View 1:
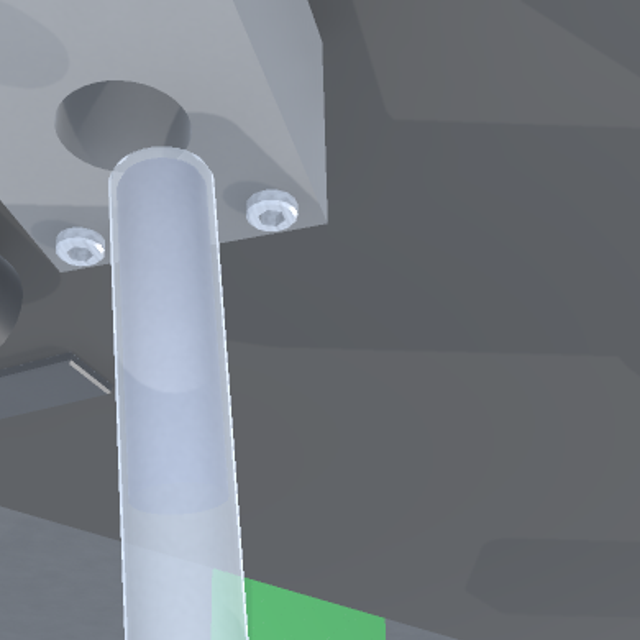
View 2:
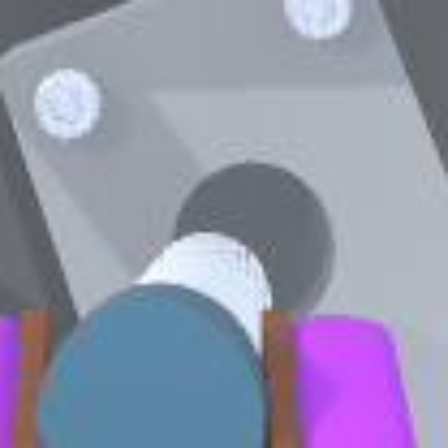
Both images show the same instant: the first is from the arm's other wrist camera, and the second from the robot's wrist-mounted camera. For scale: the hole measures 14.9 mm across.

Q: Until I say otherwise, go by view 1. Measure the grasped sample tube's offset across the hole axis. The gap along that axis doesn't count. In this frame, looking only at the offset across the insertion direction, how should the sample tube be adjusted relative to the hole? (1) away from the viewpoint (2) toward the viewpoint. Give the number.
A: 1
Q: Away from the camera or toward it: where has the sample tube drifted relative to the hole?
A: Toward it
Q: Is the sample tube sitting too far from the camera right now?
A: No
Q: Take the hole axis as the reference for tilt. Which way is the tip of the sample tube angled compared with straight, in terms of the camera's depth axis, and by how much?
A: Toward the camera, 3°
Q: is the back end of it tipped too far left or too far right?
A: right
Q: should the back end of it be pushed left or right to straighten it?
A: left
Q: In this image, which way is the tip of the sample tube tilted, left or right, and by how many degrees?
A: Left, 5 degrees
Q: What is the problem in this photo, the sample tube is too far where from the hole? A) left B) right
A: B
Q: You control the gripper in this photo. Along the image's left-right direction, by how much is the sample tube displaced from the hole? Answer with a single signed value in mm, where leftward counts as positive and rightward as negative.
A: -4 mm
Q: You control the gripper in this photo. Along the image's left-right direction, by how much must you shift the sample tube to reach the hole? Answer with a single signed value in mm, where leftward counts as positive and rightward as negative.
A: +4 mm
